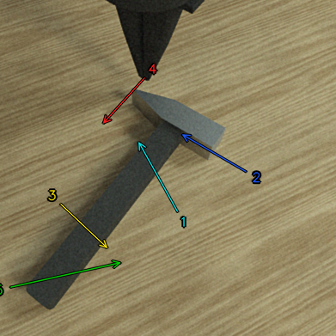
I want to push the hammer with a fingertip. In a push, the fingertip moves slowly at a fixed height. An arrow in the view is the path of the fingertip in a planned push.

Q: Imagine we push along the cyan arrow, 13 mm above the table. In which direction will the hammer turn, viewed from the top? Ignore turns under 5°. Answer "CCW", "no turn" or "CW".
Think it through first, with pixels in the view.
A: The push goes from (177, 211) to (139, 142).
In the view, it goes mostly up.
The center of mass is at (174, 132).
The push's line passes left of the center of mass.
Pushing up, left of the center of mass, turns it clockwise.
Answer: CW
